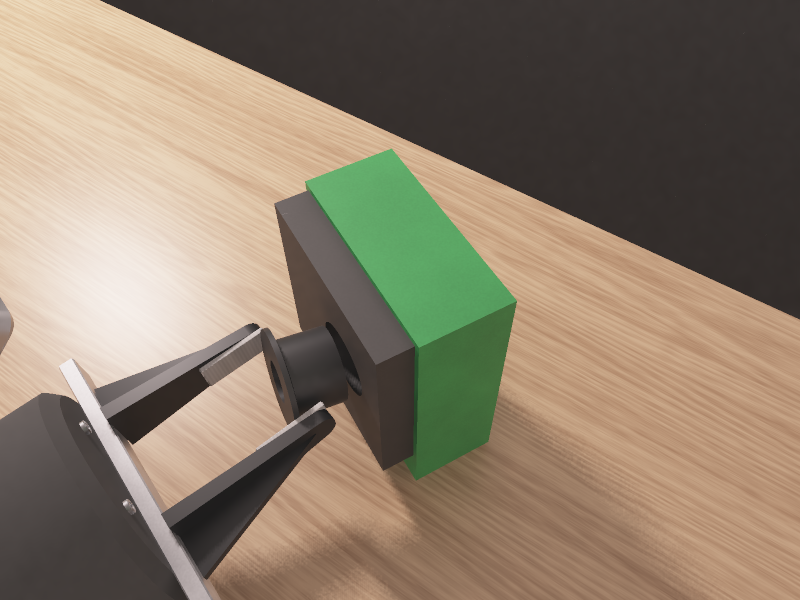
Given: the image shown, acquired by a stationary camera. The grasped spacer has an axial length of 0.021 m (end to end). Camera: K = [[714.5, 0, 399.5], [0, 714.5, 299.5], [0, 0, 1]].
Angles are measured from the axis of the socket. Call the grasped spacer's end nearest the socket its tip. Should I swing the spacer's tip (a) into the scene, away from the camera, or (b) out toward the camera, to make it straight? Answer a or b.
b
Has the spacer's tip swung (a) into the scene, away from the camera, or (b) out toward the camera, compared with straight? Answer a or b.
a
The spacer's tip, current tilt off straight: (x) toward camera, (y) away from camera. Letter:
y
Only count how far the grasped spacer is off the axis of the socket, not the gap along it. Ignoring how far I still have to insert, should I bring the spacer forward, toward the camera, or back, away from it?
I should bring it forward.
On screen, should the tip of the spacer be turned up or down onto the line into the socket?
up
